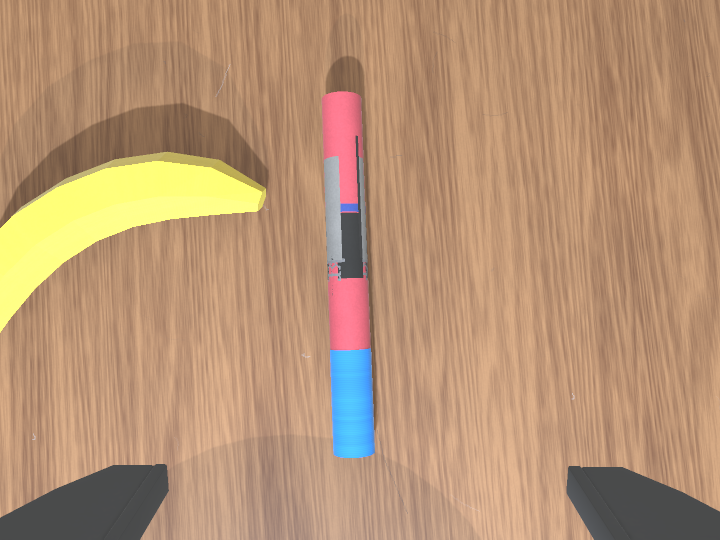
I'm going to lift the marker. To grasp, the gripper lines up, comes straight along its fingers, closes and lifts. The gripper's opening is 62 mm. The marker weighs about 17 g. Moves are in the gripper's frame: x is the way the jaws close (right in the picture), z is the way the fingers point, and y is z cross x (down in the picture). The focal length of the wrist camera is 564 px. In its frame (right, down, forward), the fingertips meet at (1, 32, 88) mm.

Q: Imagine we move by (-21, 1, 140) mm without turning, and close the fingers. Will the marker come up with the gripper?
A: Yes

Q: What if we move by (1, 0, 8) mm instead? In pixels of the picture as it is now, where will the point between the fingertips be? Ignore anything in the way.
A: (370, 452)

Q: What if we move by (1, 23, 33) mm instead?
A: (370, 491)

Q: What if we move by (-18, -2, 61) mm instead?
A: (297, 339)
